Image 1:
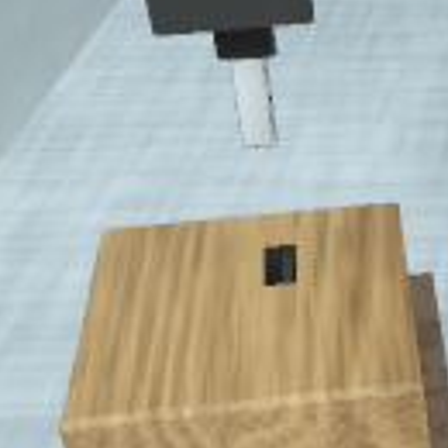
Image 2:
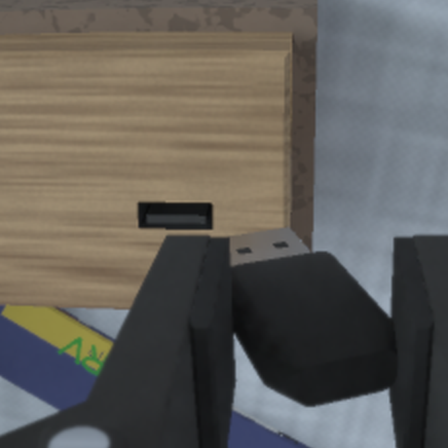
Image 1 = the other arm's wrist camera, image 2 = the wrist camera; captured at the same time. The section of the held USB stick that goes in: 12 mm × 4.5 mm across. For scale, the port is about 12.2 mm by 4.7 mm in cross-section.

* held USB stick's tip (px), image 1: [261, 145]
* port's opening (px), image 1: [280, 264]
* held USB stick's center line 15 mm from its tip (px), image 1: [245, 35]
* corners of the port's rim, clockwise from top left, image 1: [263, 246], [296, 243], [297, 283], [262, 286]
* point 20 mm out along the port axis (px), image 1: [256, 130]
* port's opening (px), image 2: [175, 215]
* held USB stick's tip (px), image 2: [250, 246]
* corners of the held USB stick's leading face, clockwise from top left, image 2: [210, 238], [289, 226], [290, 253], [211, 266]
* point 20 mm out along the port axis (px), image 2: [155, 272]
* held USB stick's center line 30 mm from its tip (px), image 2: [327, 349]
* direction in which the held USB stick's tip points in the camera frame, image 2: [-0.35, -0.37, 0.86]
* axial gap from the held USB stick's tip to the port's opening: 1.25 cm
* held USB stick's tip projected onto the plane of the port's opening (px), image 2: [255, 212]
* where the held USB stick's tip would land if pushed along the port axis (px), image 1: [275, 225]
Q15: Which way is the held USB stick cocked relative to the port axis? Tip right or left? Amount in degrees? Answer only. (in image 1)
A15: left, 1.8°
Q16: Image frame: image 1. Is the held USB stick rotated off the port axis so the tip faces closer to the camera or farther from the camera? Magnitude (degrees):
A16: closer, 20.6°
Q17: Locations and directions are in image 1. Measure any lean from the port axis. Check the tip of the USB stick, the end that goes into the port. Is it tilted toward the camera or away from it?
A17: Toward the camera
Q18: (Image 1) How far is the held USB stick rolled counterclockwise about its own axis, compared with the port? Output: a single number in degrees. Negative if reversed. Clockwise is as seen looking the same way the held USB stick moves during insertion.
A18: 1.0
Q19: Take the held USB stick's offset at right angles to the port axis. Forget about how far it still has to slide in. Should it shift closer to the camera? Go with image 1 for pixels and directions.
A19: Yes
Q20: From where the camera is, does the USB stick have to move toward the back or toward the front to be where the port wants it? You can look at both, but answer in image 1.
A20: front
